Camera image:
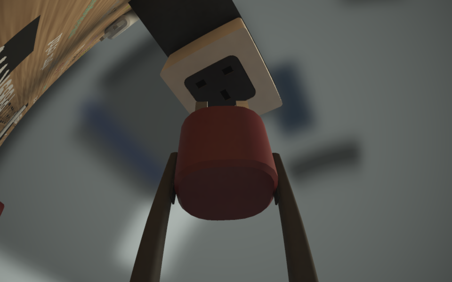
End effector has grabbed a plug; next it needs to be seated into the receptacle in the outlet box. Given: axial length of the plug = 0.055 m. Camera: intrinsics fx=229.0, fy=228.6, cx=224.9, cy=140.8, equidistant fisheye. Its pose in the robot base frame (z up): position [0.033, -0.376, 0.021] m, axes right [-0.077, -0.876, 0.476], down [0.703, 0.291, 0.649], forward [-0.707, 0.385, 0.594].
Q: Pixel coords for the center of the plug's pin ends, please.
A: [221, 117]

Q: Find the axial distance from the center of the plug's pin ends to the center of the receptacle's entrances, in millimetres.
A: 41

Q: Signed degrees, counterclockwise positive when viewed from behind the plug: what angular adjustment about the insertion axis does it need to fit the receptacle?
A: +29

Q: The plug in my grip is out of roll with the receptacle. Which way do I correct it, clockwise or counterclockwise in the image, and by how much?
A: Counterclockwise, by 29°.

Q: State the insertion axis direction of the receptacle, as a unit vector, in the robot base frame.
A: [-0.99, 0.12, 0.00]

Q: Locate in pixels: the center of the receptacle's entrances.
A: [220, 87]

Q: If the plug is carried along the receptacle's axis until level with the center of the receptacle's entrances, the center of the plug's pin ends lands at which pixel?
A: [221, 84]

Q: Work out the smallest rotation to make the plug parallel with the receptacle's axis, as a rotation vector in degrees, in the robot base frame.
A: [0, 2, 0]

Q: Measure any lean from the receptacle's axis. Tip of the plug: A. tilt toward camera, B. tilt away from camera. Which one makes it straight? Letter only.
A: B

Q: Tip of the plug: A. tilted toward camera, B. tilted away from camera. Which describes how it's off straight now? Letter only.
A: A

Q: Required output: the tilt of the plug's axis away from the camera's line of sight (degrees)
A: 37

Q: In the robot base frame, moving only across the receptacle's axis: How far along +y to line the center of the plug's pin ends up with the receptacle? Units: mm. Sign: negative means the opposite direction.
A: 2

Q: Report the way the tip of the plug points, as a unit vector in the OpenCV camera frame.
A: [-0.05, -0.69, 0.72]

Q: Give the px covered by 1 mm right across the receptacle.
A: 1.4
